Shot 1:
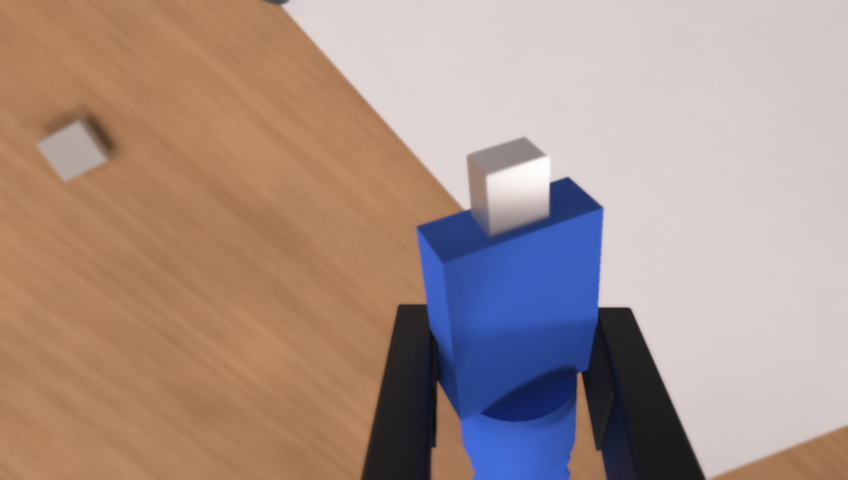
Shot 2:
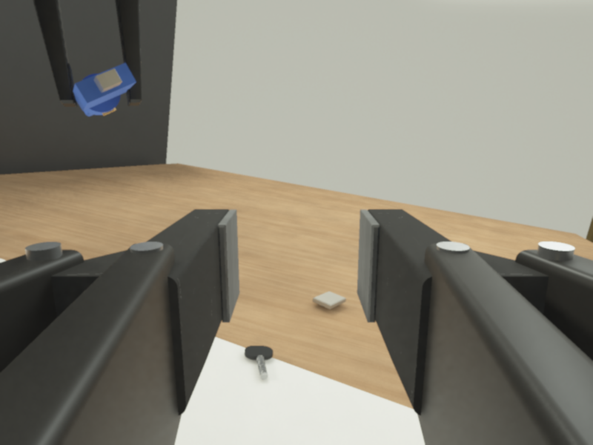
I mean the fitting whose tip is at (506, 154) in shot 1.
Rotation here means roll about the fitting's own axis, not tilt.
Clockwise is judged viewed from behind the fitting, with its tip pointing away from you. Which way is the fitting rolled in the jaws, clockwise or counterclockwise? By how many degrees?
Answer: Clockwise, 23.5°
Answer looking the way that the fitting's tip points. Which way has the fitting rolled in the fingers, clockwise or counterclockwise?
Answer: Clockwise
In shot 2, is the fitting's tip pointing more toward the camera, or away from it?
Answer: Toward
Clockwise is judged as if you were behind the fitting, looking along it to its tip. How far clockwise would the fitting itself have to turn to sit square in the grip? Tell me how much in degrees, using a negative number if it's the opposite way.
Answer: -23.5
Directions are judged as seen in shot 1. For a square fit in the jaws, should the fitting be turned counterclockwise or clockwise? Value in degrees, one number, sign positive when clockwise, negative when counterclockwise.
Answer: 23.5
